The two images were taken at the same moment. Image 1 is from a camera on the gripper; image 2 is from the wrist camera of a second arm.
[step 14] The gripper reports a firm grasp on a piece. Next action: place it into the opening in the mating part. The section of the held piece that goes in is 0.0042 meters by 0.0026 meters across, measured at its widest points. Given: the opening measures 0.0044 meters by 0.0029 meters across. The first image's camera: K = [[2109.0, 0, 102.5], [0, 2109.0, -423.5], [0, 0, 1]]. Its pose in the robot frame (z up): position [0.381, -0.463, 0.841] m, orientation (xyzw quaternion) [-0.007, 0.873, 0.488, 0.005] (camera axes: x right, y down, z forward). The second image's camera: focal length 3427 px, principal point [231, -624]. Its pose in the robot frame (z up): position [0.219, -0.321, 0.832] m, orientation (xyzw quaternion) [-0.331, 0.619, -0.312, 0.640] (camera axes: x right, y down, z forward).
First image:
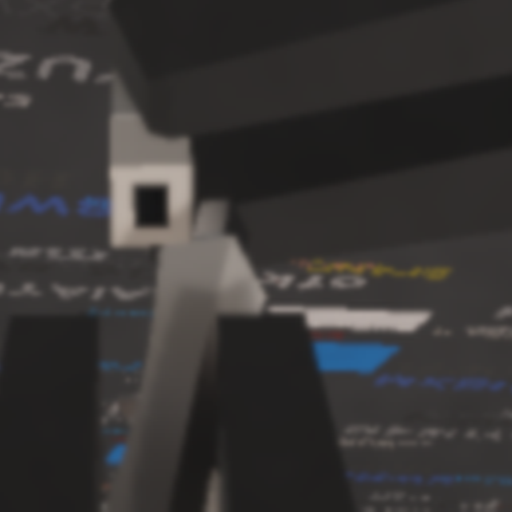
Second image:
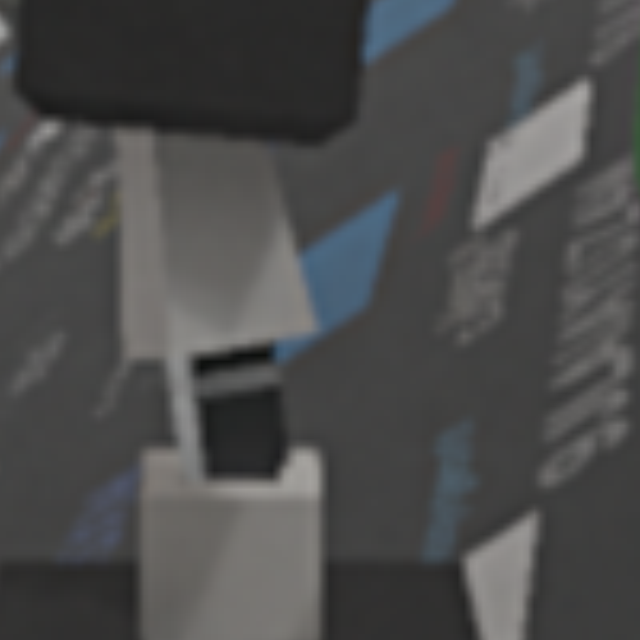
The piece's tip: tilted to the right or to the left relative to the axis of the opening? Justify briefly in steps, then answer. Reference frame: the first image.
Tip at [225, 217]
20 mm back along its center line: [178, 422]
If it were straight, that would be at [238, 398]
The difference has a component of 60.8 px to the left
At about 13.54 px/mm, that's 60.8 / 13.54 = 4.5 mm
Its back end leans asin(4.5 / 20) = 13° that way, so its tip points to the right
=> Right
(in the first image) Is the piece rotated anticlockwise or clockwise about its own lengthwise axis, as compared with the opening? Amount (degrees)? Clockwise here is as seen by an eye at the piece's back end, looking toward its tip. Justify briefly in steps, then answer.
Across its tip, its midline runs from [211, 219] to [240, 215]
Matched to the opening, that would run from [209, 215] to [241, 220]
So it's rolled about 22° anticlockwise
=> Anticlockwise, 22 degrees
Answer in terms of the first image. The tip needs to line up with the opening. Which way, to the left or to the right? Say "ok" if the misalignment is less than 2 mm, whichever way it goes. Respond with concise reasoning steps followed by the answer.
Tip at [225, 217], opening at [151, 206]
Gap along the axis ≈ 1.9 mm
Pushed straight in, it lands at [224, 202]
Its miss has a component of 73.4 px to the right
Scale that way ≈ 12.03 px/mm
Offset = 73.4 / 12.03 = 6.1 mm
=> Left
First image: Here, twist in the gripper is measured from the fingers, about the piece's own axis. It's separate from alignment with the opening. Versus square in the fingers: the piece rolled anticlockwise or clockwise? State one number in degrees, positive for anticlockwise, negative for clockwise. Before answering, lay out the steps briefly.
Across its tip, its midline runs from [211, 219] to [240, 215]
Square in the fingers, that would run from [209, 215] to [241, 220]
So it's rolled about 23° anticlockwise
=> 23
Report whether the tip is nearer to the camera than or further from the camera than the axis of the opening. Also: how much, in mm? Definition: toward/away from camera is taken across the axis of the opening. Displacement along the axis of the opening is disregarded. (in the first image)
Nearer, 0.1 mm
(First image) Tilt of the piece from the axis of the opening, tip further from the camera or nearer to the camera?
Nearer
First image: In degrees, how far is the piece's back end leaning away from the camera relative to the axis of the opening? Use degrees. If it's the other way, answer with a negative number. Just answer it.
8
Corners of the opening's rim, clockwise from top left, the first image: [133, 184], [168, 184], [169, 227], [134, 227]
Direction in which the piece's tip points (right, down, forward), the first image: [0.23, -0.51, 0.83]
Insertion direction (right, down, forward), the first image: [0.01, -0.38, 0.92]
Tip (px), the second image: [237, 474]
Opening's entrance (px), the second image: [231, 473]
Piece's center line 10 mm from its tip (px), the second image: [205, 244]
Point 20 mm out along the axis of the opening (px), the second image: [231, 40]
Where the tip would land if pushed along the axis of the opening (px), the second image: [237, 518]
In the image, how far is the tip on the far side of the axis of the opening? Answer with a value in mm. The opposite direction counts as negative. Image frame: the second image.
-6.1
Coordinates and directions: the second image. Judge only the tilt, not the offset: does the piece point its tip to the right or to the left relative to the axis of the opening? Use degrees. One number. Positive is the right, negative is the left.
8
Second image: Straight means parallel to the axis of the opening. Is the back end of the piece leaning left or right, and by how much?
Left, 8°
